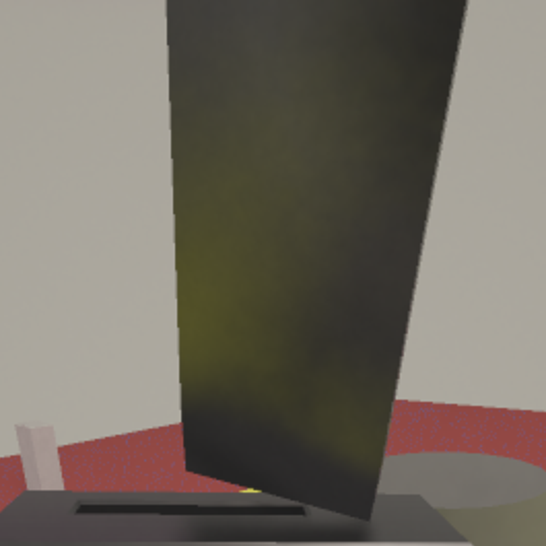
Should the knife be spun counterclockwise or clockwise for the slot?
Counterclockwise
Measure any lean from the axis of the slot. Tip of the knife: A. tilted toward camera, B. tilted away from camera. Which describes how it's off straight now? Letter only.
B
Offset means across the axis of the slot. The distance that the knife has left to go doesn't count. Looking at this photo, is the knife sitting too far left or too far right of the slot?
It's sitting too far right.
